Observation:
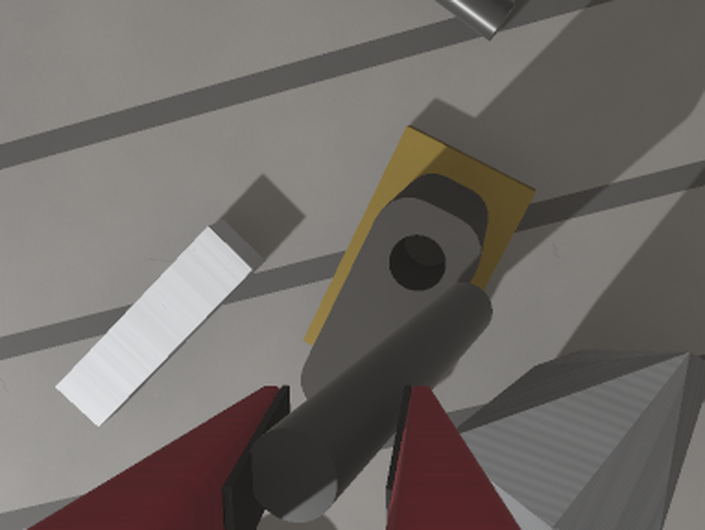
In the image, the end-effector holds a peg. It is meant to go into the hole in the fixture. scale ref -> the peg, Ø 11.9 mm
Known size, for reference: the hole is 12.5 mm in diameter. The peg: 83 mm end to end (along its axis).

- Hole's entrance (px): (417, 263)
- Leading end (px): (465, 309)
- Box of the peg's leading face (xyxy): [438, 282, 492, 336]
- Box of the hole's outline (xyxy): [389, 234, 445, 290]
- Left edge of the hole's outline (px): (389, 262)
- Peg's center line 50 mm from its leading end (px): (384, 386)
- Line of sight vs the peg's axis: 20°
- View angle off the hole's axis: 13°
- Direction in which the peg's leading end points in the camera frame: [0.26, -0.17, 0.95]
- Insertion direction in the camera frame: [0.07, -0.19, 0.98]
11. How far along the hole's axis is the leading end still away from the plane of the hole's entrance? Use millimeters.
Unclear when looking along the axis: about 0 to 15 mm. A side view would help.
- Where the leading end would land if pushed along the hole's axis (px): (466, 305)
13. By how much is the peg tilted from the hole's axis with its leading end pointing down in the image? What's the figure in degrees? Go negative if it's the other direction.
+1
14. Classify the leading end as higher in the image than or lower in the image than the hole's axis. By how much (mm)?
Lower, 9.2 mm
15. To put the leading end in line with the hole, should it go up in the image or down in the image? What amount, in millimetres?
Up, 9.2 mm
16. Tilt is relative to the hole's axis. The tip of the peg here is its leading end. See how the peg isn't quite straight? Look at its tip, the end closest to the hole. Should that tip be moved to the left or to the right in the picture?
Left
